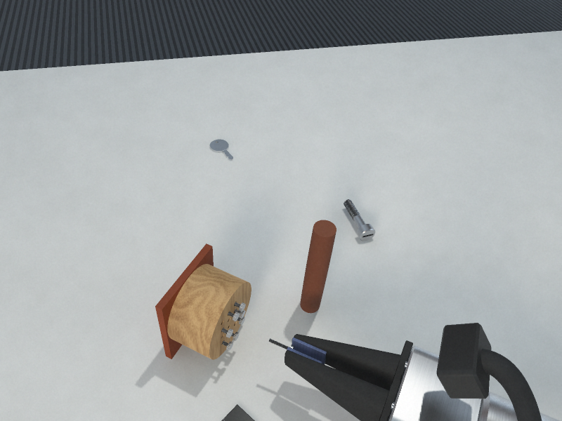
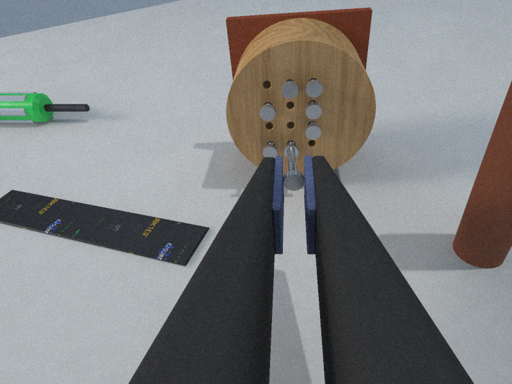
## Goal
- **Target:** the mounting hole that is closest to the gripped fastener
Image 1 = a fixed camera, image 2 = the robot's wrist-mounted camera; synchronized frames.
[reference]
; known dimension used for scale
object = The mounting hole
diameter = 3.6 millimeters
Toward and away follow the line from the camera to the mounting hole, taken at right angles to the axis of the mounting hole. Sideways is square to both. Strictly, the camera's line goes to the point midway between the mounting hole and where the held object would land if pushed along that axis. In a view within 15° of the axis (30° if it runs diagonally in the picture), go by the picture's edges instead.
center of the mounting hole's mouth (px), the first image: (229, 320)
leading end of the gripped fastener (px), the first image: (269, 339)
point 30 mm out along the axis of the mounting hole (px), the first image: (261, 335)
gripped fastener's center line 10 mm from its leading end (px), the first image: (280, 345)
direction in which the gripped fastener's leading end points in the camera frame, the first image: [-0.91, -0.35, 0.20]
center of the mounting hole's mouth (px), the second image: (290, 105)
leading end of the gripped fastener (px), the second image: (290, 149)
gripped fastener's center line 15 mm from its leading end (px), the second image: (293, 173)
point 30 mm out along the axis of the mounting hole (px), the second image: (290, 137)
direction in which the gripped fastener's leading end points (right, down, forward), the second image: [0.02, -0.64, 0.77]
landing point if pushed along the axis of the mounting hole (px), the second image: (290, 107)
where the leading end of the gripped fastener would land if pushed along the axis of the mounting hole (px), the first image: (229, 320)
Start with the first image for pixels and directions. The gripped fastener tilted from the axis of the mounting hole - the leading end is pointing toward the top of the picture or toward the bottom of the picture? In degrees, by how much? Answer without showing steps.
2 deg down
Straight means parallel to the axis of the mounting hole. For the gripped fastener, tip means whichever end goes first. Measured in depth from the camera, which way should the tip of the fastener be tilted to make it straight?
Away from the camera
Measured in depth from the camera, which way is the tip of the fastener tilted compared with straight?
Toward the camera
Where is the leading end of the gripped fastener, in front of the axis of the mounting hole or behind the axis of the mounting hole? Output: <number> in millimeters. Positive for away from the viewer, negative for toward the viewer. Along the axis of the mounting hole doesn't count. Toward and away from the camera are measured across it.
1
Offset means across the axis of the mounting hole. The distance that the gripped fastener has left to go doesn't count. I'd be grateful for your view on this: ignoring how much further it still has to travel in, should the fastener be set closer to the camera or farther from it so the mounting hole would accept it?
closer
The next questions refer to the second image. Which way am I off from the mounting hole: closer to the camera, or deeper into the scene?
Deeper into the scene.
